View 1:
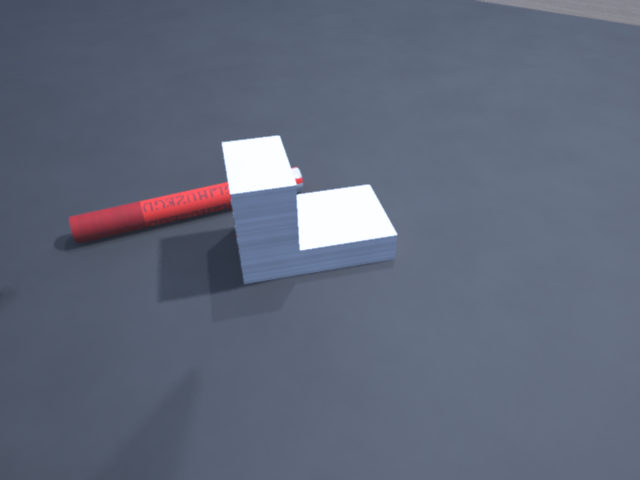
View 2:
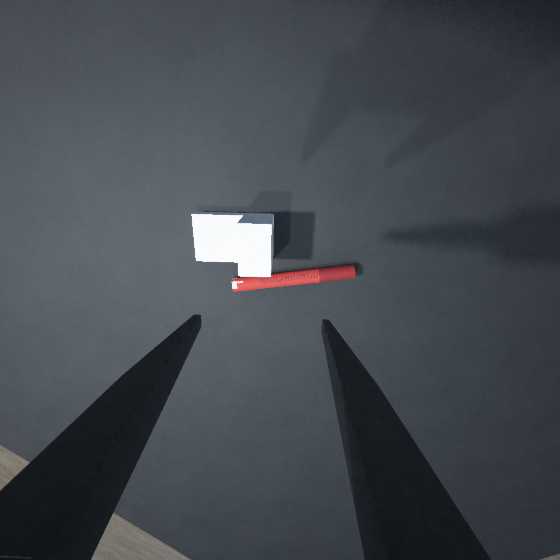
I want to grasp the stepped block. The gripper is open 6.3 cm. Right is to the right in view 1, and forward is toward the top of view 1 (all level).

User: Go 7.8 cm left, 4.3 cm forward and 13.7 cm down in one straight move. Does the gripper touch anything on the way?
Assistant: No.
